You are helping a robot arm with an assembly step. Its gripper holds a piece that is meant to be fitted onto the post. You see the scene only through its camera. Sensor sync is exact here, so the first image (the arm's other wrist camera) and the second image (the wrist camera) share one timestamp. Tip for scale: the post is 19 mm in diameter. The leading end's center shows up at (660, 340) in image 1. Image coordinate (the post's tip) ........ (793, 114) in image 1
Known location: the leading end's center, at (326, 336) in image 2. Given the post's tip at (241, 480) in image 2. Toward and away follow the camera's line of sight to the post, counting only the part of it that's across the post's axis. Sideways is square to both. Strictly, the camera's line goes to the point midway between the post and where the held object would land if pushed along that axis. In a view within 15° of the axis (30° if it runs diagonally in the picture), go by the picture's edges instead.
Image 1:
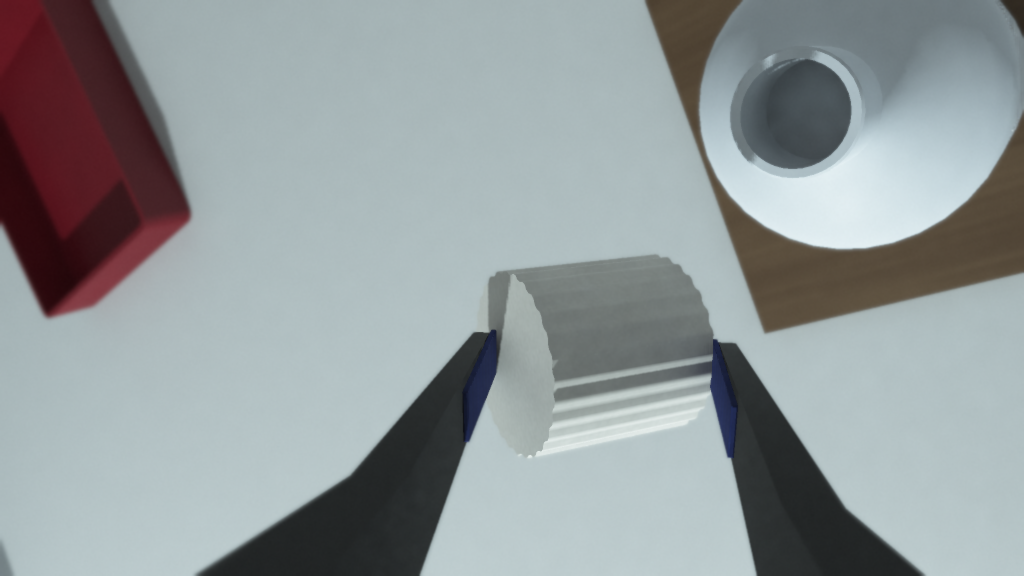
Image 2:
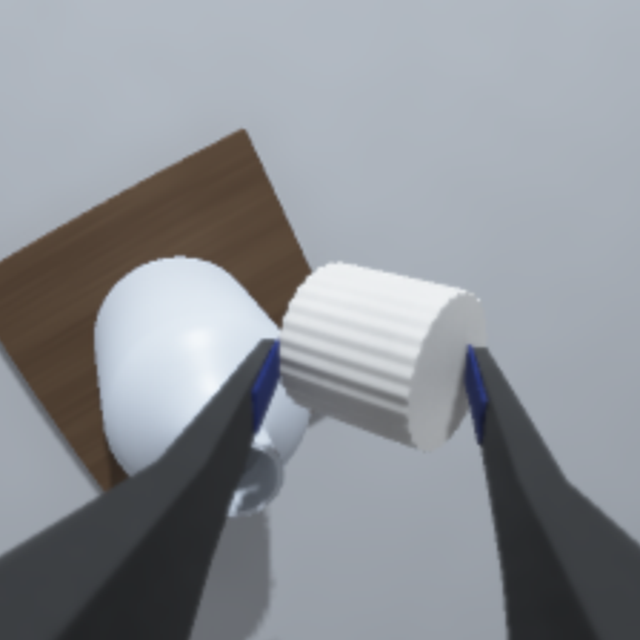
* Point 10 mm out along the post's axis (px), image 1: (774, 119)
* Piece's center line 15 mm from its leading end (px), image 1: (575, 353)
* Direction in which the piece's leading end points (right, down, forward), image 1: [0.91, -0.11, 0.40]
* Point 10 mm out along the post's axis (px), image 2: (253, 506)
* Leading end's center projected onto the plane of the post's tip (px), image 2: (306, 317)
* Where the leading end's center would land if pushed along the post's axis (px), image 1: (686, 321)
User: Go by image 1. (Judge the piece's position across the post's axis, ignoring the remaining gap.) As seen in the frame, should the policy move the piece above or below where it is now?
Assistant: Above
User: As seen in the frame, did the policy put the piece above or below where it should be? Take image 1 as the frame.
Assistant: Below
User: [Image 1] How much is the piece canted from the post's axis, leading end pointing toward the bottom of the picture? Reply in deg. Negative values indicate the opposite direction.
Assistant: 18
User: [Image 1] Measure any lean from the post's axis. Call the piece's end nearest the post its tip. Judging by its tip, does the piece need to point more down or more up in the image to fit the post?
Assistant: up
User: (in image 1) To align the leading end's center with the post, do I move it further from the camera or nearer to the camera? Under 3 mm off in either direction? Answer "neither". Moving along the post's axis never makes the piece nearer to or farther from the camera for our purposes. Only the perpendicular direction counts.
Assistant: Nearer
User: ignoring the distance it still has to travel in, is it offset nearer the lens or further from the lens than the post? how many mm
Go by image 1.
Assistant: further from the lens, 31 mm
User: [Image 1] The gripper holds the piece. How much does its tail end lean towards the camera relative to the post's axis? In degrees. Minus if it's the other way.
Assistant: -27
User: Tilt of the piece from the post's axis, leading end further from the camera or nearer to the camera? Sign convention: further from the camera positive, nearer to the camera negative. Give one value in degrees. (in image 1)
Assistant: -27
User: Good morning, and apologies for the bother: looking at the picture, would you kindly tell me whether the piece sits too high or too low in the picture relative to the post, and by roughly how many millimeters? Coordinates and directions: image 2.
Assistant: Too high, by 34 mm
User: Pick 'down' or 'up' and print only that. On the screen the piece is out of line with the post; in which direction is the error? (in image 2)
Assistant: up
